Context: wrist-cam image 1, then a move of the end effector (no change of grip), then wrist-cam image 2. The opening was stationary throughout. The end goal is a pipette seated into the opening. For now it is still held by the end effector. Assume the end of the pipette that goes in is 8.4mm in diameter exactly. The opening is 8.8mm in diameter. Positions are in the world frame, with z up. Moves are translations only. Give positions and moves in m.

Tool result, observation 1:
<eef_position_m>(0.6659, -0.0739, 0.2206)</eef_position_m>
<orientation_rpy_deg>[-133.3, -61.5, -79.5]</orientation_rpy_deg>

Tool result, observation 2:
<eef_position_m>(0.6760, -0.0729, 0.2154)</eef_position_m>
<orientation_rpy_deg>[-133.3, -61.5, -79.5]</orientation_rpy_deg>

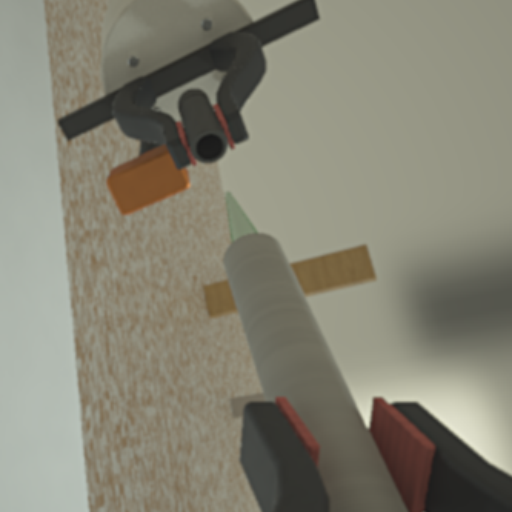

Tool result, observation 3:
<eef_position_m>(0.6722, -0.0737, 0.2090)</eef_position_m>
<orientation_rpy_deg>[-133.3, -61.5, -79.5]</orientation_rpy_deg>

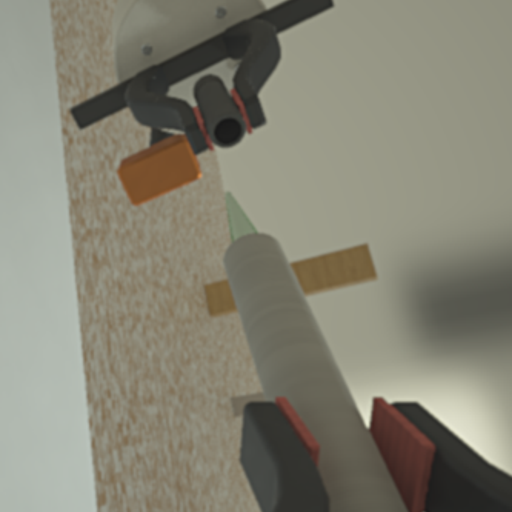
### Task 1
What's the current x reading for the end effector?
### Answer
0.6722 m
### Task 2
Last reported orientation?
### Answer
[-133.3, -61.5, -79.5]
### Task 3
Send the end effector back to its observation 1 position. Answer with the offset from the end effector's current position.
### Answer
(-0.0063, -0.0002, 0.0116)
